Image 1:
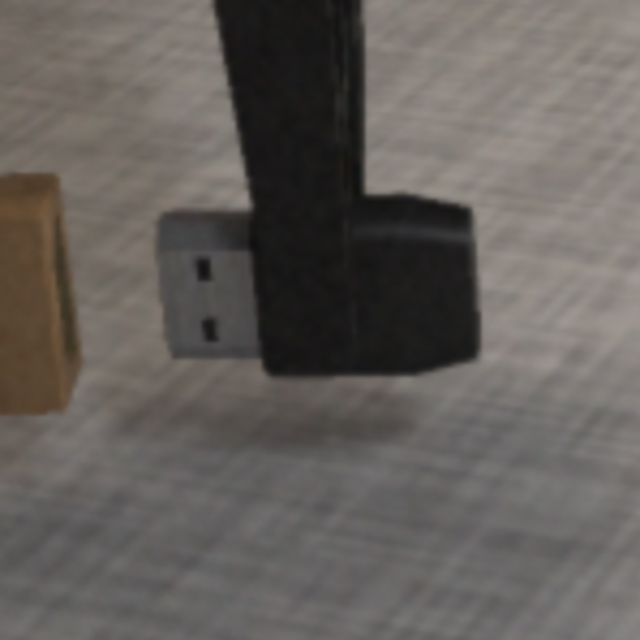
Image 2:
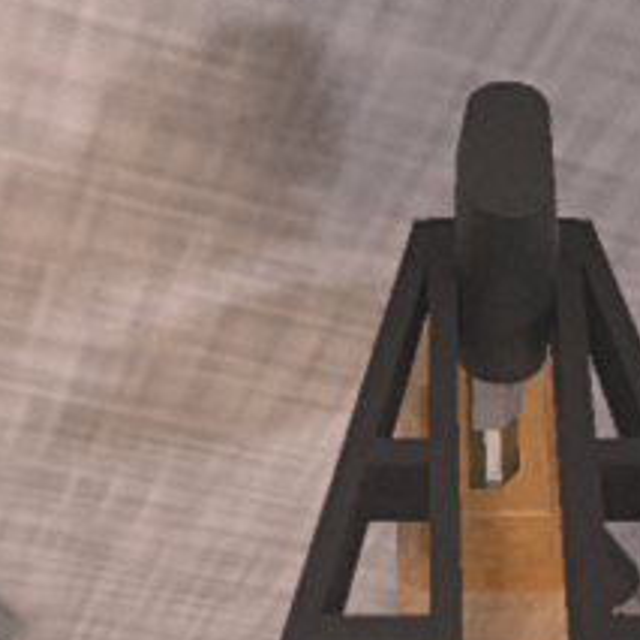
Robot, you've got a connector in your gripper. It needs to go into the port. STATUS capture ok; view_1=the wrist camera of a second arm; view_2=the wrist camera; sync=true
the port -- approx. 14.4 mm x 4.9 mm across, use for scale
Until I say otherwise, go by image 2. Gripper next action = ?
It's lined up and straight, so guide it straight in.
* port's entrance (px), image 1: (63, 293)
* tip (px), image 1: (164, 290)
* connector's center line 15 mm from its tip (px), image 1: (324, 287)
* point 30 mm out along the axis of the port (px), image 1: (382, 286)
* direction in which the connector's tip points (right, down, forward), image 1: [-1.00, 0.02, 0.02]
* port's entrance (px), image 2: (492, 426)
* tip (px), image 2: (495, 368)
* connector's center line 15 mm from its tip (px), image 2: (502, 263)
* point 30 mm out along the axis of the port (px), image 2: (504, 219)
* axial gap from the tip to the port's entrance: 9.5 mm
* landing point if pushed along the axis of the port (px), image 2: (492, 426)
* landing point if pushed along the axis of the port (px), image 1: (63, 292)
